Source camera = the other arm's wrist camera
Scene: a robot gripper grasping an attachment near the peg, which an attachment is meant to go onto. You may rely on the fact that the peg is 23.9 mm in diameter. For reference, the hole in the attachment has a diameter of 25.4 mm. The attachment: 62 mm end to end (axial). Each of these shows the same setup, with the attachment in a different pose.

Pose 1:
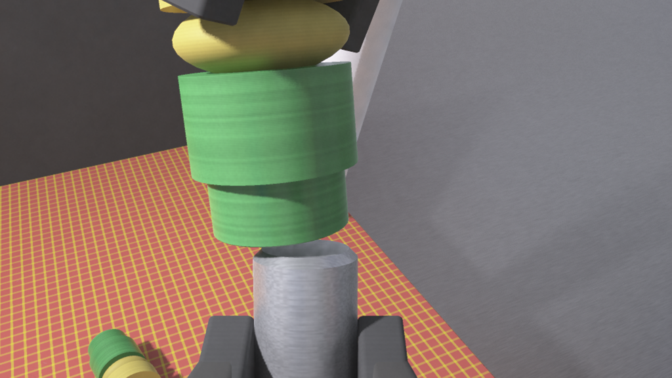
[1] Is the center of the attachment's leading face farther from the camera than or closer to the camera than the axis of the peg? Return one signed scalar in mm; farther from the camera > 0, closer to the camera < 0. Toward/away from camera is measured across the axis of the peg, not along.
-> 4
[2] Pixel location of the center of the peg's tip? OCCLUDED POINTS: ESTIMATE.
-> (305, 247)

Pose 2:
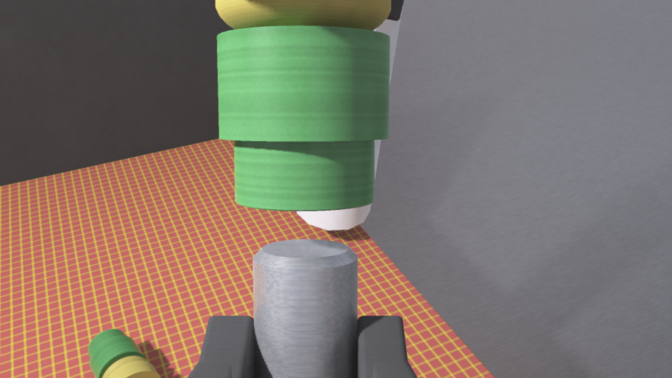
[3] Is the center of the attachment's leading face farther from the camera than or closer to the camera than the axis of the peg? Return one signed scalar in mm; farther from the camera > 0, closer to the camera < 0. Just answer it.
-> 0
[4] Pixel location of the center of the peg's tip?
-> (305, 247)

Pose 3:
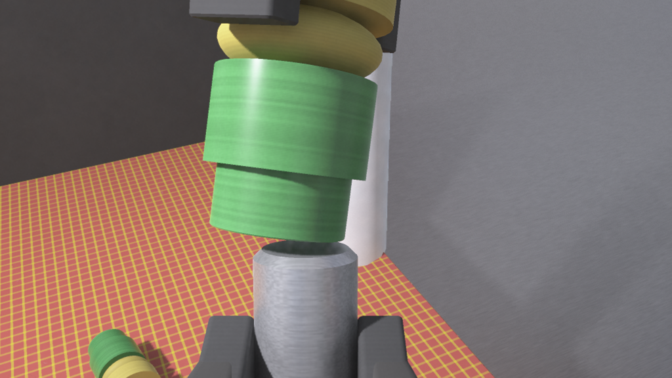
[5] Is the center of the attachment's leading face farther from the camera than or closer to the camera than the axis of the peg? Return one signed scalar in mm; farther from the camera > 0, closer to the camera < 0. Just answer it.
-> 3
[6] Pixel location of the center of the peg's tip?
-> (305, 247)

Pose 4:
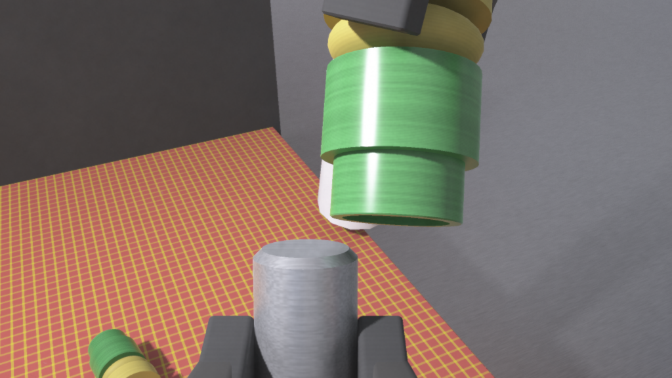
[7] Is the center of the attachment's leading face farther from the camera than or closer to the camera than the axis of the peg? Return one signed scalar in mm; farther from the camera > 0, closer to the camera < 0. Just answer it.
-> 6
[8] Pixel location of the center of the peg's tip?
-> (305, 247)

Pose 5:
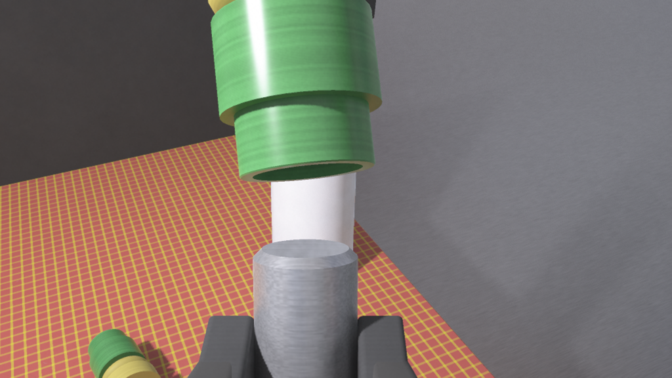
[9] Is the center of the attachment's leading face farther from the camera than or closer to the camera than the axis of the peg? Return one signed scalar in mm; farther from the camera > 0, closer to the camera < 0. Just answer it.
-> 3
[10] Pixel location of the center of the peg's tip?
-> (305, 247)

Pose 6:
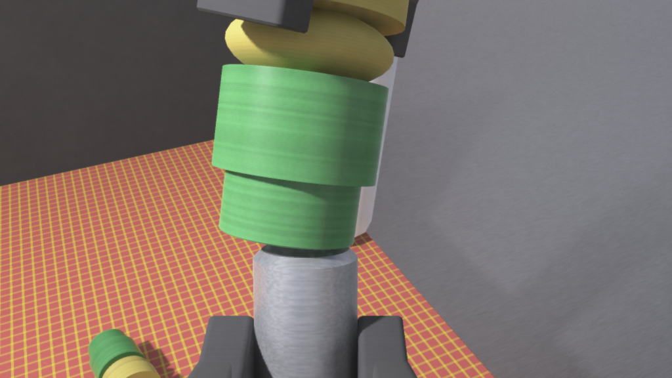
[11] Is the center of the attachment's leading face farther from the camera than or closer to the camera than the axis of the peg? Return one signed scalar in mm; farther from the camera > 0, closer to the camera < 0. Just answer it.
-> 3
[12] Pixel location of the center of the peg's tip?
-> (305, 247)

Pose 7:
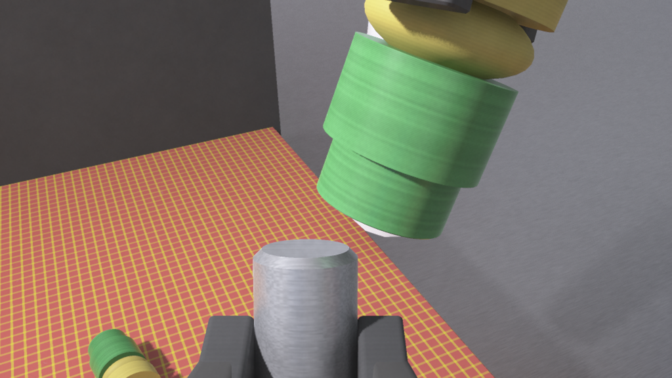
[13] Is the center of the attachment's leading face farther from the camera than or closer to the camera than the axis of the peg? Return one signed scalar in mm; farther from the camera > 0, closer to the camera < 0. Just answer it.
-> 6
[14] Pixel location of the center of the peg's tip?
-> (305, 247)

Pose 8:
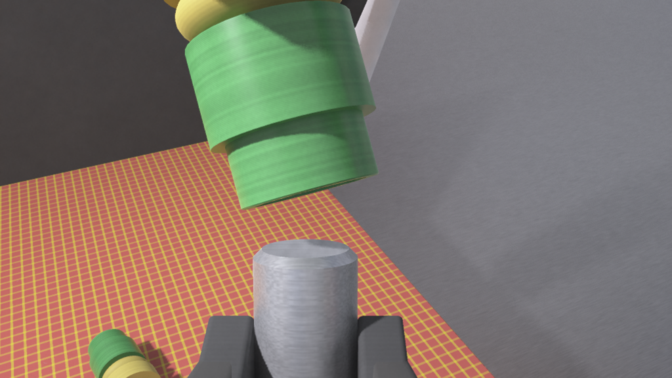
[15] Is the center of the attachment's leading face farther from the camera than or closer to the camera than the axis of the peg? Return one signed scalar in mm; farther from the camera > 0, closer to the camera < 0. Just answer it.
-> -3
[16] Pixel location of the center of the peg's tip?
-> (305, 247)
